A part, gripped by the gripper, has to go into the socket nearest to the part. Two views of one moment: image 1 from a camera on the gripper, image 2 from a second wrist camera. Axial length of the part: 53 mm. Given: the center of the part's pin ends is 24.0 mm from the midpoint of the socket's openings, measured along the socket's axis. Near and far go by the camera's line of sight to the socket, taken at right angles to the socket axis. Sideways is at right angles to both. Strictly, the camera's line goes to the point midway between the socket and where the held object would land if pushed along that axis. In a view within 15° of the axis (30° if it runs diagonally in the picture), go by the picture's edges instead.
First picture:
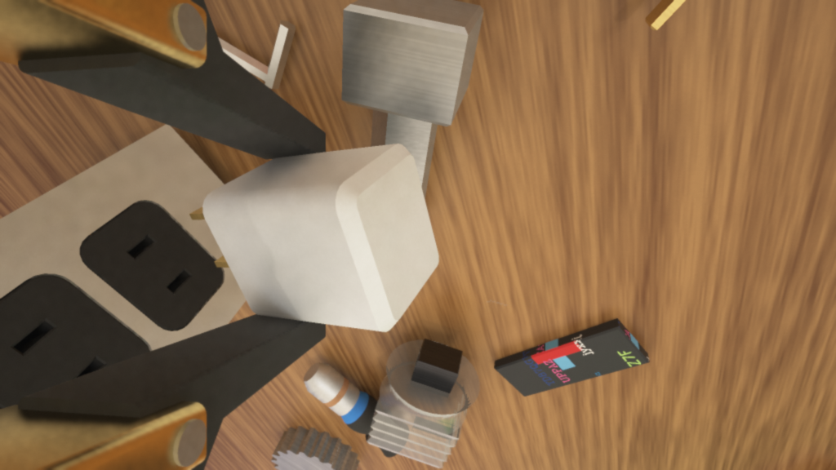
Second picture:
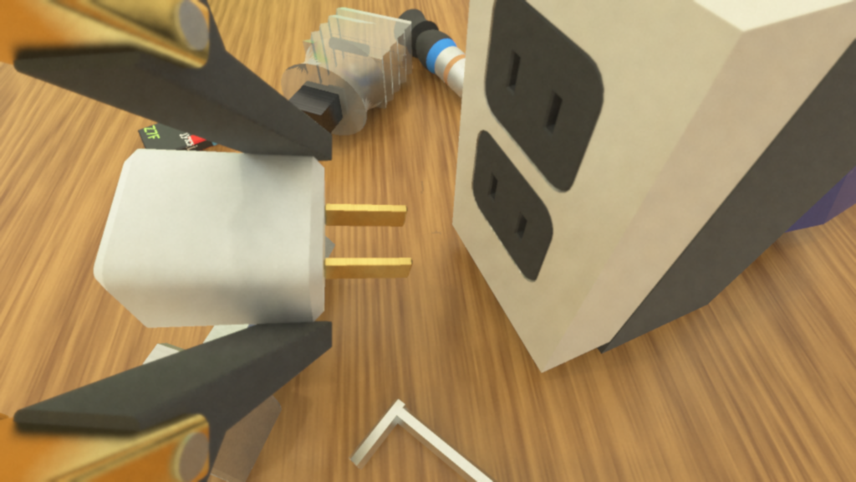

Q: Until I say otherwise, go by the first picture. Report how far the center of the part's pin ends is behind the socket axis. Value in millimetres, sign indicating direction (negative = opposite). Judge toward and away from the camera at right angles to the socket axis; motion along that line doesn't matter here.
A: +0.1

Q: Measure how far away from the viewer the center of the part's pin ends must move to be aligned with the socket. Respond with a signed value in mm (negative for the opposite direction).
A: -0.1

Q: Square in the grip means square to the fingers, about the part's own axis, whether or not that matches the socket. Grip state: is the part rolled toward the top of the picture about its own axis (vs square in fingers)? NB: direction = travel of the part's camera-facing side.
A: no

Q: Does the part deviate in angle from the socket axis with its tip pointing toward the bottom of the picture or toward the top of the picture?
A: up

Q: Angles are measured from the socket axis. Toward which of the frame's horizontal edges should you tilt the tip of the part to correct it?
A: Toward the bottom edge

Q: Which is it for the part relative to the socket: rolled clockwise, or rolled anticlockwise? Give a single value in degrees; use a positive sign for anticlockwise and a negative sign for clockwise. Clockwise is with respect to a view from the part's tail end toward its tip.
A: -9
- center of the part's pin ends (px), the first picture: (213, 234)
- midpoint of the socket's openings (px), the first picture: (161, 264)
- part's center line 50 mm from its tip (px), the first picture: (391, 235)
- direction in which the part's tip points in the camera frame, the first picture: [-0.88, 0.00, 0.48]
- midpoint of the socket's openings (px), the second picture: (506, 206)
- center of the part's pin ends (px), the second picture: (408, 241)
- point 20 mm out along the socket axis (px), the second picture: (425, 235)
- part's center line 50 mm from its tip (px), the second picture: (149, 240)
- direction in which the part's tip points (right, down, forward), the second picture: [0.98, 0.00, 0.21]
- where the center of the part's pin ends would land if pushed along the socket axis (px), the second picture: (506, 207)
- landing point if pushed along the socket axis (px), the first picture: (161, 263)
